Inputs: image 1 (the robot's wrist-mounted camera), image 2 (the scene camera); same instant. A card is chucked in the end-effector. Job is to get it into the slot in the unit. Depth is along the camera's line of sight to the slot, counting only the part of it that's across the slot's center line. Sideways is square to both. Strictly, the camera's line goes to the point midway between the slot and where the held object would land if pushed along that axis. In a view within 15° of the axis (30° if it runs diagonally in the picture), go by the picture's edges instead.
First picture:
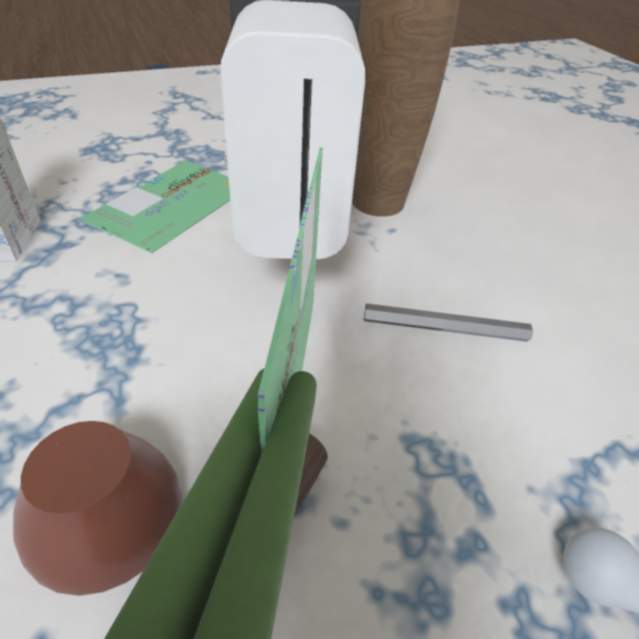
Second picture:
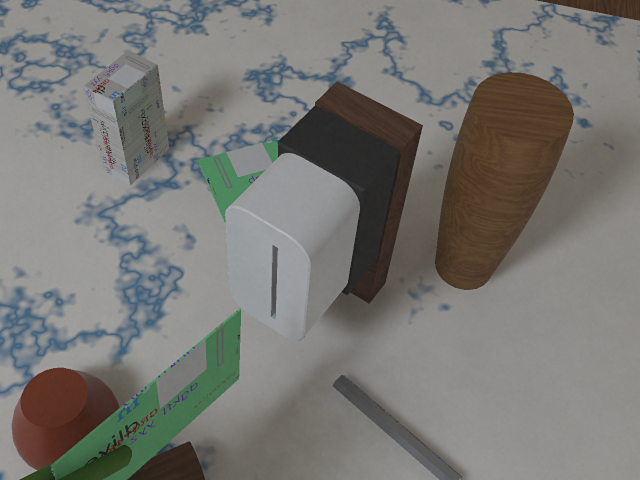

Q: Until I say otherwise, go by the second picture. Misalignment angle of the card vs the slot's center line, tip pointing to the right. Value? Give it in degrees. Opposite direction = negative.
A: +8
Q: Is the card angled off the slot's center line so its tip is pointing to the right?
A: yes
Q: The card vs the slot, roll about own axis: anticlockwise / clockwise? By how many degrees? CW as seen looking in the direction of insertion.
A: 0°
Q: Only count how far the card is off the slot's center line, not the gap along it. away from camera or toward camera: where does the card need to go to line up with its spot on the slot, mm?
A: toward camera, 5.4 mm
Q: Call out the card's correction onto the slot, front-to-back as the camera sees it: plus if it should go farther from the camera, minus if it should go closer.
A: -5.4 mm
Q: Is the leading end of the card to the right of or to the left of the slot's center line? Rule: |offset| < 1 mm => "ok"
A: right
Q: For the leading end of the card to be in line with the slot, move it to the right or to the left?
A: left
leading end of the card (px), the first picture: (316, 235)
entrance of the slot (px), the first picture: (304, 168)
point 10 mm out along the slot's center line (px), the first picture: (304, 183)
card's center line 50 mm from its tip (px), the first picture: (293, 352)
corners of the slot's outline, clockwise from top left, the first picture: (303, 78), (312, 79), (305, 238), (298, 238)
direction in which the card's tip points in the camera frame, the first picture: [0.10, -0.65, 0.76]
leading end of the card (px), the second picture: (239, 345)
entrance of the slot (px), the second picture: (273, 285)
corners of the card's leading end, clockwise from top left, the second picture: (239, 309), (241, 311), (239, 377), (238, 375)
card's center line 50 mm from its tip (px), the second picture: (144, 428)
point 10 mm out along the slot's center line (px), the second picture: (259, 301)
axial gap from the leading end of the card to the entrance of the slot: 28.0 mm
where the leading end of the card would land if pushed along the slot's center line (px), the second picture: (280, 298)
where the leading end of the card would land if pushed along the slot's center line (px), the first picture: (314, 187)
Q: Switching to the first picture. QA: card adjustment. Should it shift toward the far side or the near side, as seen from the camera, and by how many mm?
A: Near side, 7.3 mm
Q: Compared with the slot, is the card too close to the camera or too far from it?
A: Too far
